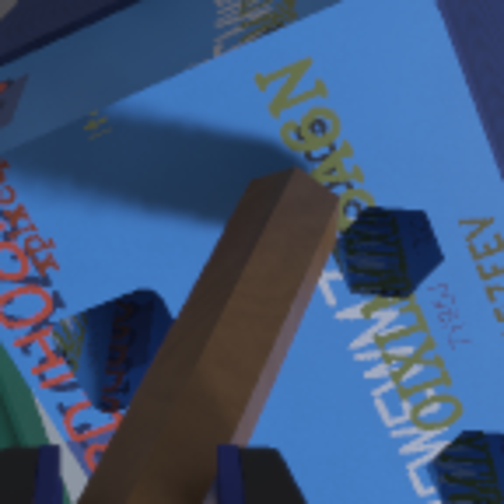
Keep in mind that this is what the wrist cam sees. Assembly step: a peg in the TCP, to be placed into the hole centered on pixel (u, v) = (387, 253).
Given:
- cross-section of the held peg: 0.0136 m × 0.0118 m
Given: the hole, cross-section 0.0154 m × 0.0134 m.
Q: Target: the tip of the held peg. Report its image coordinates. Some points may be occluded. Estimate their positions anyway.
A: [295, 206]
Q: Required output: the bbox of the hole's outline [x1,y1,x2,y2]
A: [332, 206, 442, 298]
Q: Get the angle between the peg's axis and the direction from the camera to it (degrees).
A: 38.8 deg
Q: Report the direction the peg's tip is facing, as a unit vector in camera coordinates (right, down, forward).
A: [0.36, -0.65, 0.67]
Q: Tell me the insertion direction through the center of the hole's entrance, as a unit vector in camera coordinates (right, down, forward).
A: [0.06, -0.54, 0.84]
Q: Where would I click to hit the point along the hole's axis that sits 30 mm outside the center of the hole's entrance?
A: [413, 378]
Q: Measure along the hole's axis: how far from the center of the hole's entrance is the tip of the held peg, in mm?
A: 2 mm
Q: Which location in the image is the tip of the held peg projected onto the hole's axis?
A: [388, 261]
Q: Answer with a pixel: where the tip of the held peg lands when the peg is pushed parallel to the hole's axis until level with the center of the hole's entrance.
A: [295, 198]
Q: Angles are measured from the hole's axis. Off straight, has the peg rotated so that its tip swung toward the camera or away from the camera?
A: Toward the camera
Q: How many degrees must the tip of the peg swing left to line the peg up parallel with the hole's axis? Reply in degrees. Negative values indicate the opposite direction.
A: 19.5
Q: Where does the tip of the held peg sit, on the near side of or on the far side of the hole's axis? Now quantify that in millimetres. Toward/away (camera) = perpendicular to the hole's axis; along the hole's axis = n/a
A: near side, 10 mm
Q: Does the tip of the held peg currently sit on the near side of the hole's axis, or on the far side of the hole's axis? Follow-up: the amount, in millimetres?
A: near side, 10 mm
